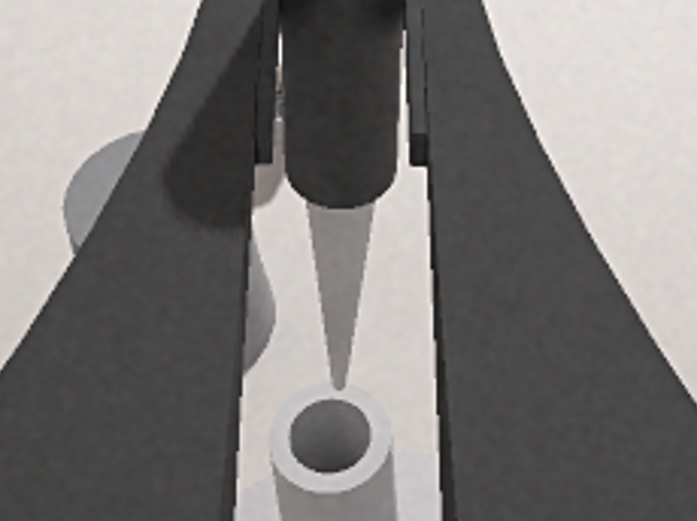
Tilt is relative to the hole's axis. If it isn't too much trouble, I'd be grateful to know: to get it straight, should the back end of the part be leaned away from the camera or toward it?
Away
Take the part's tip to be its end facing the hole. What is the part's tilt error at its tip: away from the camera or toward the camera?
The tip is off by 2° away from the camera.
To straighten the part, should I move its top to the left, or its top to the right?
Top to the left
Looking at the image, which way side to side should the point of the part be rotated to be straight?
Right
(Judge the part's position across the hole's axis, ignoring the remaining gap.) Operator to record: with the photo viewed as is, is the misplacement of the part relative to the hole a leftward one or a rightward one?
Rightward
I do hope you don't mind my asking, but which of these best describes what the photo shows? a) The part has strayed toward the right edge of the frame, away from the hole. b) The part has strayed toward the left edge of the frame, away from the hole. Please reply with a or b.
a
